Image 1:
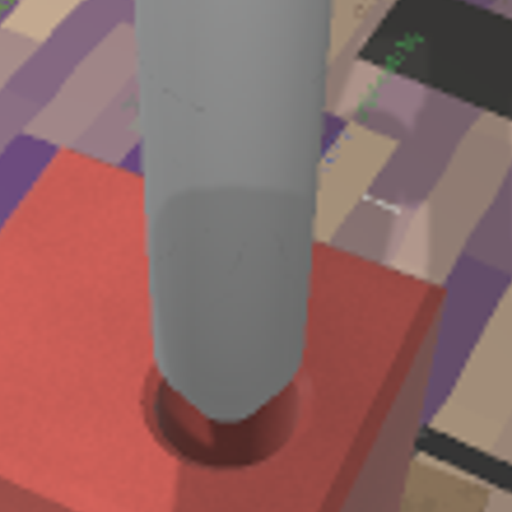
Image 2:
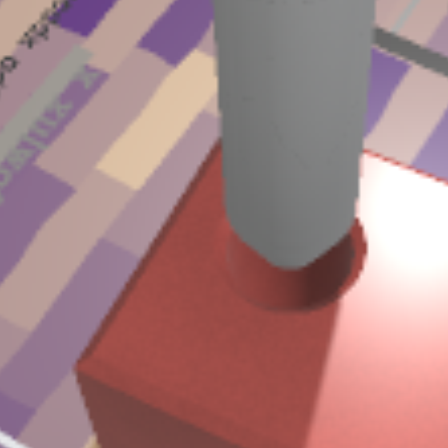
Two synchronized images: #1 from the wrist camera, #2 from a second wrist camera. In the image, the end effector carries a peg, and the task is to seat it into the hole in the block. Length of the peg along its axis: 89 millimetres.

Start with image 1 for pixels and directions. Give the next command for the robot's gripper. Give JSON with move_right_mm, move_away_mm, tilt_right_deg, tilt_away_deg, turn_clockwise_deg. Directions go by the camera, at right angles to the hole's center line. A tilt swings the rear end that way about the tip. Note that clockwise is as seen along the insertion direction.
{"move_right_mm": 0.0, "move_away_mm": -0.1, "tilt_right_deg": 0, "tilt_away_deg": 0, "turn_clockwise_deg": 0}
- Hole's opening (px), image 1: (227, 397)
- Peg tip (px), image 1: (227, 392)
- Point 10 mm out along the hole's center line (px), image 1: (228, 346)
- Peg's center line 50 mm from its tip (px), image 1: (232, 67)
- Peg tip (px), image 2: (290, 242)
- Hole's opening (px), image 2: (290, 246)
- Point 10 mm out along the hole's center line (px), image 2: (291, 203)
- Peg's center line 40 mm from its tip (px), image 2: (293, 33)
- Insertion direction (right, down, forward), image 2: [0.00, 0.64, 0.77]
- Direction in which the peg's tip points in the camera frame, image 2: [0.00, 0.65, 0.76]
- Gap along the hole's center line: 1 mm
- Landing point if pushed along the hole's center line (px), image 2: (290, 246)
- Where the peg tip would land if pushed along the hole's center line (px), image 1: (227, 397)
